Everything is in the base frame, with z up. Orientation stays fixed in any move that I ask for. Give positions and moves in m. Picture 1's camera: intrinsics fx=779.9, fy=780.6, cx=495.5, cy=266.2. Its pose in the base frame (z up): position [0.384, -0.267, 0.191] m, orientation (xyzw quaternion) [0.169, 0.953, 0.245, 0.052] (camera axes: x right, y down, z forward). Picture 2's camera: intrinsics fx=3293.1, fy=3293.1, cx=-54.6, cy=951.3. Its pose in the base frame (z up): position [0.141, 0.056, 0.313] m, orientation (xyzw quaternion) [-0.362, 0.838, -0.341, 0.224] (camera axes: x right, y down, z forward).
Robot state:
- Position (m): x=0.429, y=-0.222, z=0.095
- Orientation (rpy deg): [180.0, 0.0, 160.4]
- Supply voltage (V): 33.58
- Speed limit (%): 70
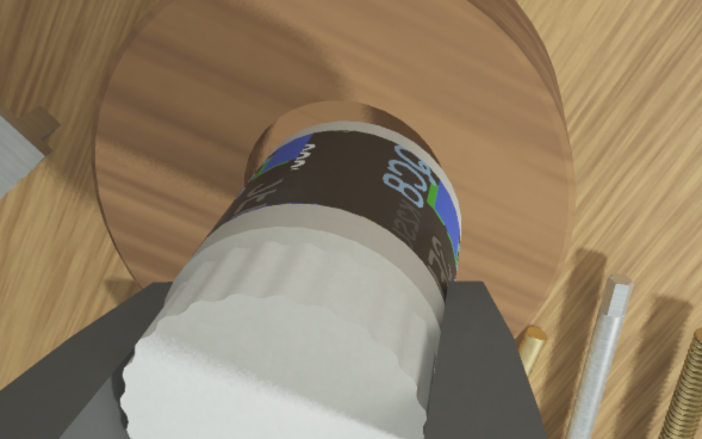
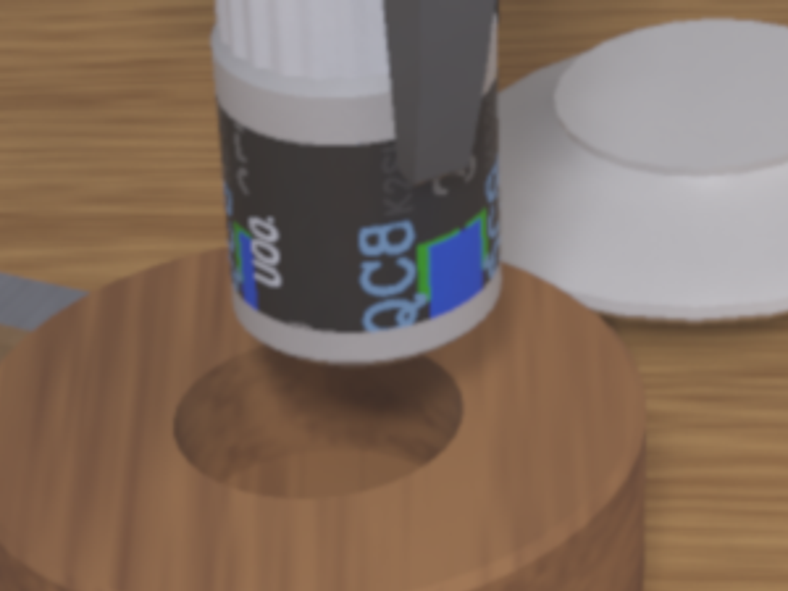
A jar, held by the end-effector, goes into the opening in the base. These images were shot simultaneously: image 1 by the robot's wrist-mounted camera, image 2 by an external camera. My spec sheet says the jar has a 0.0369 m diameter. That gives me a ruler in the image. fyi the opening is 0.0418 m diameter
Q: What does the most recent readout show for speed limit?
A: 70%

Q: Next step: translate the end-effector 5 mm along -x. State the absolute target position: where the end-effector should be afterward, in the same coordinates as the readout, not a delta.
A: x=0.424, y=-0.222, z=0.095
